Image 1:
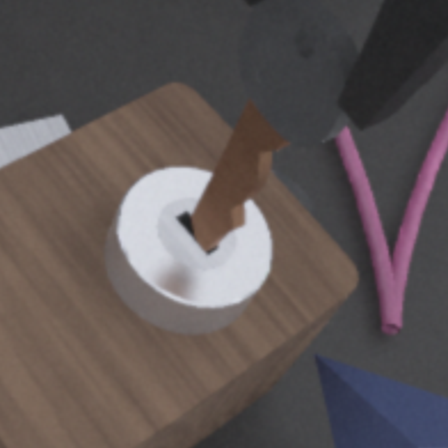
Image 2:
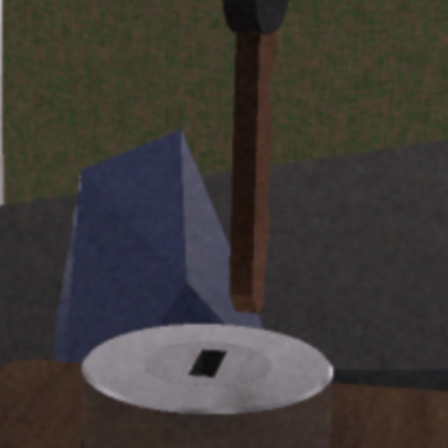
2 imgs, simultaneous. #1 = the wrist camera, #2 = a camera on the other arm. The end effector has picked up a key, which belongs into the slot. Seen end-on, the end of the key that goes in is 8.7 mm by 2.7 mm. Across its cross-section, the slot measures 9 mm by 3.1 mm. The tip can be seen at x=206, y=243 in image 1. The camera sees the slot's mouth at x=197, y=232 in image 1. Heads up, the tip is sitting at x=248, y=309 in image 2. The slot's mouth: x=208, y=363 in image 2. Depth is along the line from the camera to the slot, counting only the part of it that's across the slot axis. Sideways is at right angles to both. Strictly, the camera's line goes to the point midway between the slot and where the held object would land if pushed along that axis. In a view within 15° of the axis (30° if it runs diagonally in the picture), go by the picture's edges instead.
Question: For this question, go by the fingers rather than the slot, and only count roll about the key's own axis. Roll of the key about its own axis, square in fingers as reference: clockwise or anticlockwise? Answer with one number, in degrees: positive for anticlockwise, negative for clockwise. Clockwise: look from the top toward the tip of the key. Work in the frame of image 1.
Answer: 0
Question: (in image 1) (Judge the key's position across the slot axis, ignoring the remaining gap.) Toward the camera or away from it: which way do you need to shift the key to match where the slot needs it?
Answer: Away
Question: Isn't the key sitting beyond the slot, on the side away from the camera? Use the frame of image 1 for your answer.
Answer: No
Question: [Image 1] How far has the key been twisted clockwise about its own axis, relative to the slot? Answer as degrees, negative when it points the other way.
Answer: 5
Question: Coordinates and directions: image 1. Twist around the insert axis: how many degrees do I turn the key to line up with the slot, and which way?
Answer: 5°, counterclockwise
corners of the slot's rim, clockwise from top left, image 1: x=174, y=217, x=187, y=210, x=219, y=248, x=207, y=255
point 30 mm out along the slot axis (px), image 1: x=255, y=121
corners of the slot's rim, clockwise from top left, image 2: x=201, y=349, x=227, y=351, x=214, y=378, x=187, y=375
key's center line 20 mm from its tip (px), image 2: x=253, y=141
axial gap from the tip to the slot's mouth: 5.5 mm
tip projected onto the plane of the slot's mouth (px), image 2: x=247, y=353
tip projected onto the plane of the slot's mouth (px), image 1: x=196, y=260
